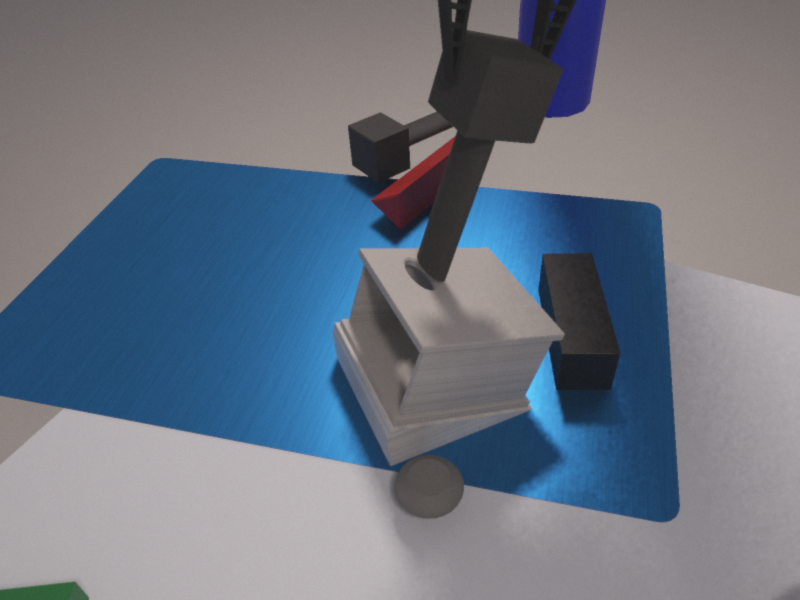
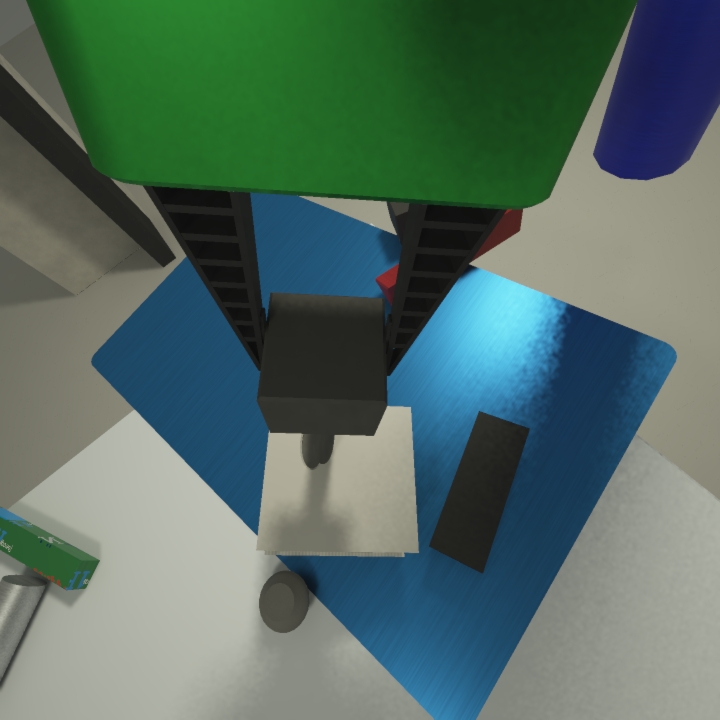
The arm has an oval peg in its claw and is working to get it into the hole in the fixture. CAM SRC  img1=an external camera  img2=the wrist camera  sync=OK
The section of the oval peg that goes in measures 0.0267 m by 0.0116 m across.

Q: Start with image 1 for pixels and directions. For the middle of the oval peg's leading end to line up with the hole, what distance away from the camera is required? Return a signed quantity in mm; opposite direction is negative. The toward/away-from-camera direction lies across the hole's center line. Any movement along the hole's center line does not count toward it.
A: -4.4

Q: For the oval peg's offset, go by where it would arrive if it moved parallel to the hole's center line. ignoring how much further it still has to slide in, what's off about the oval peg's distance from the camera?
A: it's too far

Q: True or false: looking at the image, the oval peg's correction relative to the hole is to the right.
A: False

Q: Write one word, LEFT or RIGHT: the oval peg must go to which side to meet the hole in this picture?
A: LEFT
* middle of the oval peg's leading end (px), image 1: (431, 266)
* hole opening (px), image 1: (420, 273)
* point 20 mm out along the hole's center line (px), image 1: (431, 241)
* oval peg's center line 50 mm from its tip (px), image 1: (460, 181)
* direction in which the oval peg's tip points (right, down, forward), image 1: [-0.25, 0.79, 0.55]
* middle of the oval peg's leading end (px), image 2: (323, 440)
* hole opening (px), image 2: (313, 443)
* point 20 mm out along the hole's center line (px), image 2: (312, 433)
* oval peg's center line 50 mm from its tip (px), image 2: (324, 411)
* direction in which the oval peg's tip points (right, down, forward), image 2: [-0.07, 0.44, 0.90]
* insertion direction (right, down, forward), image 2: [-0.07, 0.44, 0.90]
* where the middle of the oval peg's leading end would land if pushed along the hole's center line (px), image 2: (323, 441)
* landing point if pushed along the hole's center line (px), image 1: (429, 272)
